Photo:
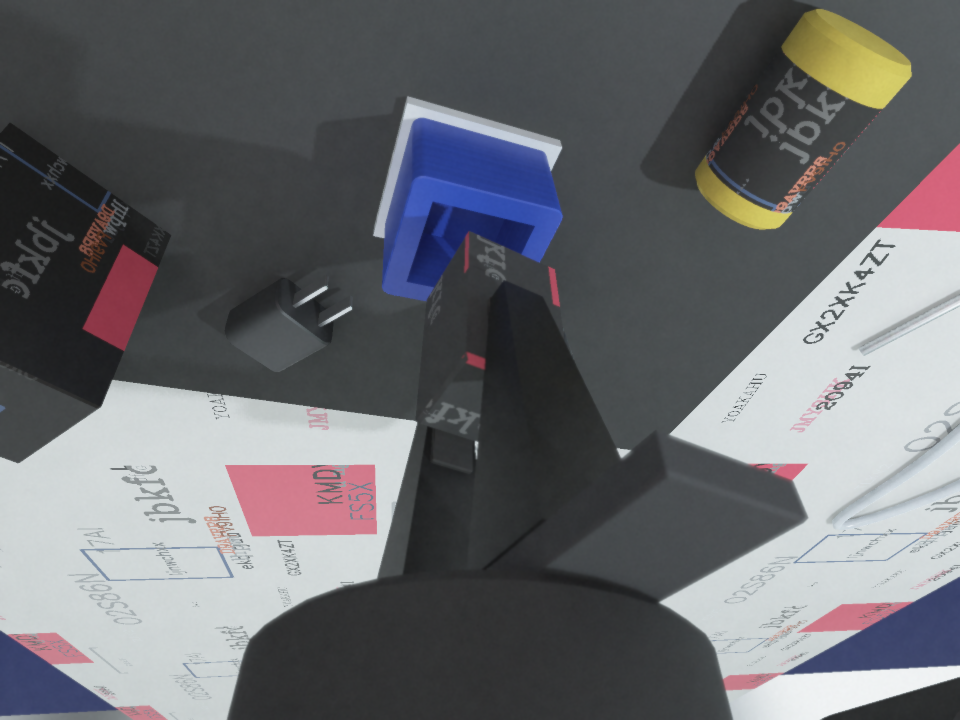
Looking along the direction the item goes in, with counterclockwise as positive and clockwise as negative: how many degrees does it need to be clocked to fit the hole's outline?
9.5°
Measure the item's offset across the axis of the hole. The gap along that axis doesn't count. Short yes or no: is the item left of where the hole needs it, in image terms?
No
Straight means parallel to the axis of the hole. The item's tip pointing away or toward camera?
away
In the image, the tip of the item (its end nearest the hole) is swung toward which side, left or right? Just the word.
right
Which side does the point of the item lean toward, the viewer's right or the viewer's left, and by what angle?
The viewer's right, 3.8°
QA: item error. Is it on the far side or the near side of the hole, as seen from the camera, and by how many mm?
Far side, 3 mm
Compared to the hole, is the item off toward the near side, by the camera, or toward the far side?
Toward the far side, 3 mm.
